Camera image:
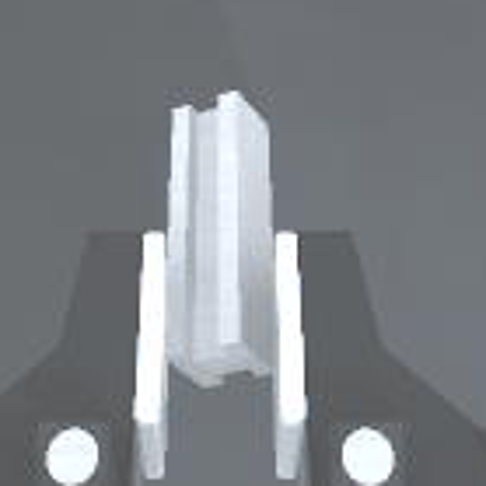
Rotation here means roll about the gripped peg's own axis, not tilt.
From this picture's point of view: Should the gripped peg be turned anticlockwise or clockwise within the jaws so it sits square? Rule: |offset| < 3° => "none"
clockwise
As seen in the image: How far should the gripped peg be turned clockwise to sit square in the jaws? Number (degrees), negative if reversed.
28
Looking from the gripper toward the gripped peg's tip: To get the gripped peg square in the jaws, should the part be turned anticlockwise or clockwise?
clockwise
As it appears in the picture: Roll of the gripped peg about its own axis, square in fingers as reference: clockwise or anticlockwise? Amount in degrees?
28° anticlockwise
